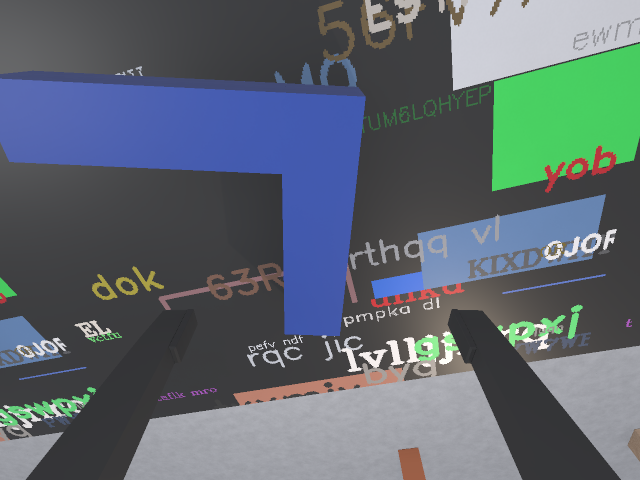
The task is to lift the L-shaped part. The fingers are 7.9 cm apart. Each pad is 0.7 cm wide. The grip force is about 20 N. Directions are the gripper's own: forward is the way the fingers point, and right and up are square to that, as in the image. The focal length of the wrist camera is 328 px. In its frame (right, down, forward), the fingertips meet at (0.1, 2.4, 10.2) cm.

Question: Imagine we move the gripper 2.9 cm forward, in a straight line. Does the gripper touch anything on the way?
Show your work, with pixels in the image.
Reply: Path of the gripper's tip: (322, 316) to (322, 262)
Height above the table: 7.4 cm to 4.5 cm
Nothing is in the way.
Answer: No.

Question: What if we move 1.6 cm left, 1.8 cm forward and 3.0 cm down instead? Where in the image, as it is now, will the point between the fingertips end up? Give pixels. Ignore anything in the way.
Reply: (282, 337)

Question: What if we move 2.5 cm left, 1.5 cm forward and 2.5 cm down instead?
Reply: (259, 334)

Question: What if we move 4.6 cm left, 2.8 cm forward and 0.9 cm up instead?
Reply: (199, 242)

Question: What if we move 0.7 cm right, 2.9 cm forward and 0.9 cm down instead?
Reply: (340, 281)
